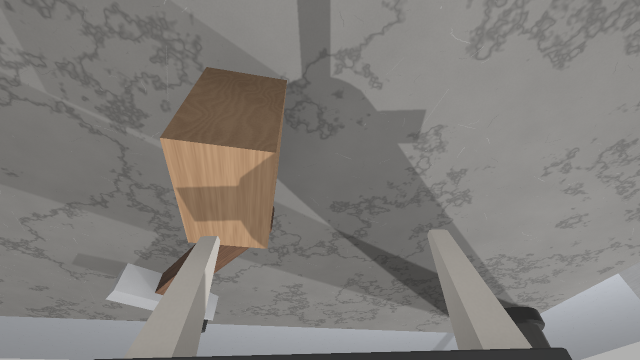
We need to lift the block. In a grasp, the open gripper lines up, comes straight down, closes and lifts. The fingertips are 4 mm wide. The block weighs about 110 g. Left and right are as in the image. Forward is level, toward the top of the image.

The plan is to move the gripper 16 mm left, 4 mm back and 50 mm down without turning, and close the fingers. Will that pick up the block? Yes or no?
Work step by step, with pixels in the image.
Open fingertips: (213, 163) and (369, 159)
Their height above the table: 34 mm
Way in: a finger hits the block at (187, 207).
Answer: No
